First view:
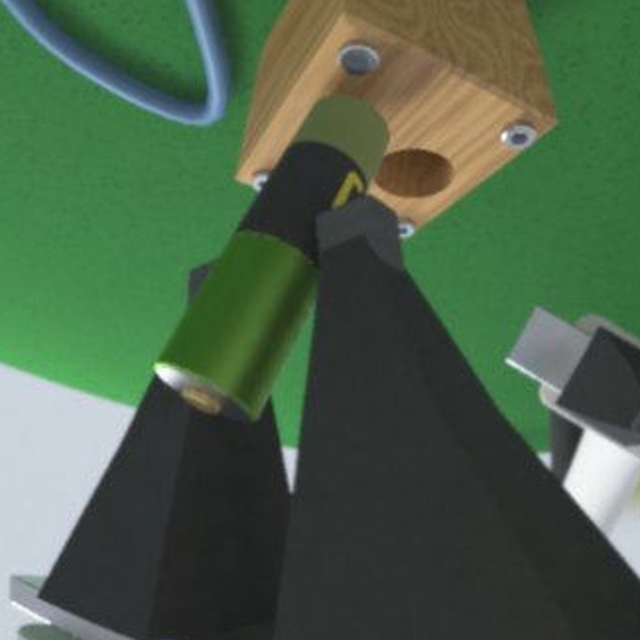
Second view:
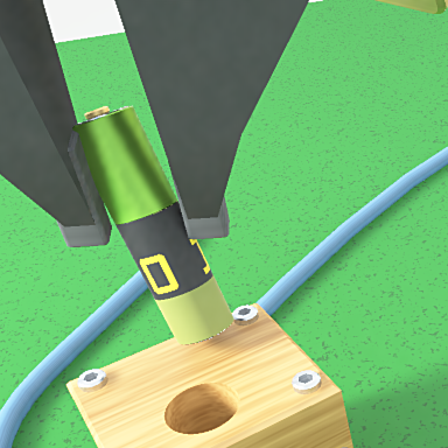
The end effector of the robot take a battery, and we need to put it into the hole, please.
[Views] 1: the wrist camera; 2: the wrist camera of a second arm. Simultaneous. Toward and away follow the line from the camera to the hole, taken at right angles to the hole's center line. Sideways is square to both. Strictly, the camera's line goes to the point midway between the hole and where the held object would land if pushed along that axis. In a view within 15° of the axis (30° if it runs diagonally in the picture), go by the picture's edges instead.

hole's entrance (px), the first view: (413, 174)
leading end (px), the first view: (350, 126)
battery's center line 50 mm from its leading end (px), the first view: (203, 396)
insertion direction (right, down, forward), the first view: [0.11, -0.86, 0.49]
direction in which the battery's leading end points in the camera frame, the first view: [0.41, -0.75, 0.51]
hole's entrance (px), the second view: (202, 407)
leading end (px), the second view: (206, 331)
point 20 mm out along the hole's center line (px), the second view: (173, 335)
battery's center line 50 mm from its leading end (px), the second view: (98, 116)
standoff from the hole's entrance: 4 mm
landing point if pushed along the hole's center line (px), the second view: (211, 345)
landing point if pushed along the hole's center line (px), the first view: (351, 107)
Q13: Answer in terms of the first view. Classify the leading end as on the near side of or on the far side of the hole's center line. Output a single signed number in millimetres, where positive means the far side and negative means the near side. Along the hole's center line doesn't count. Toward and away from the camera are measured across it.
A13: -19
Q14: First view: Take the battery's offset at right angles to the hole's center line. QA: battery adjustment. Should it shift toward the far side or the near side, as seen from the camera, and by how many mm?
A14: Far side, 19 mm
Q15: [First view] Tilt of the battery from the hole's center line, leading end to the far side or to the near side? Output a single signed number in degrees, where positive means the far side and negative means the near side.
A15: 6.8
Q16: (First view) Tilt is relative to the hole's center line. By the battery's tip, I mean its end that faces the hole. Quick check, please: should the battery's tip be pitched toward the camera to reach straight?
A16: Yes
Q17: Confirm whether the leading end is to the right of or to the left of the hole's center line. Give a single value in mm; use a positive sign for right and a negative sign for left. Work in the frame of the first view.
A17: -12
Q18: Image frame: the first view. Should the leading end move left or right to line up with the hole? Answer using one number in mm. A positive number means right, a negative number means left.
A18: 12
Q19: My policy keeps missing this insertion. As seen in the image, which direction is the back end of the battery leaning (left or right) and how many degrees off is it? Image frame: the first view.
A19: Left, 17.3 degrees
